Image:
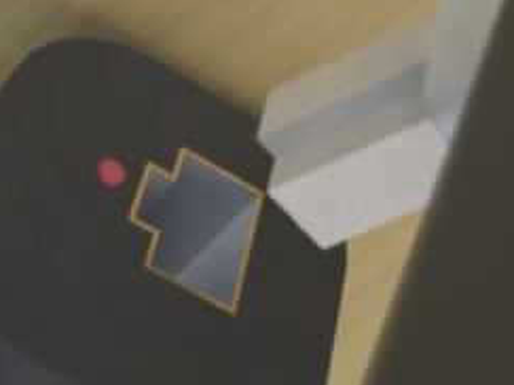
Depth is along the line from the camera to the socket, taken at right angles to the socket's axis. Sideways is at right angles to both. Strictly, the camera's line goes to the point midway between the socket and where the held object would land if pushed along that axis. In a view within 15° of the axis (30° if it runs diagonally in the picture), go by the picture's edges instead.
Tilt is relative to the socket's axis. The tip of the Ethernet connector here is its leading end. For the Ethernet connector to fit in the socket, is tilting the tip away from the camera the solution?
Yes
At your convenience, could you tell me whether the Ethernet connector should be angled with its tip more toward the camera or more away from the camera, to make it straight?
Away
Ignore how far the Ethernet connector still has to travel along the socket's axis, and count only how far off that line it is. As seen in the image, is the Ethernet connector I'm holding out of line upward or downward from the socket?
downward
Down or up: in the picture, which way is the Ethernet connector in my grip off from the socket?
down
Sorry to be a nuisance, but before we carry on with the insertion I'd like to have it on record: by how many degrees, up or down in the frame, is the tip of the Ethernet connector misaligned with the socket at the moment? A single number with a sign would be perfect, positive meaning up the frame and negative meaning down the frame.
+18°
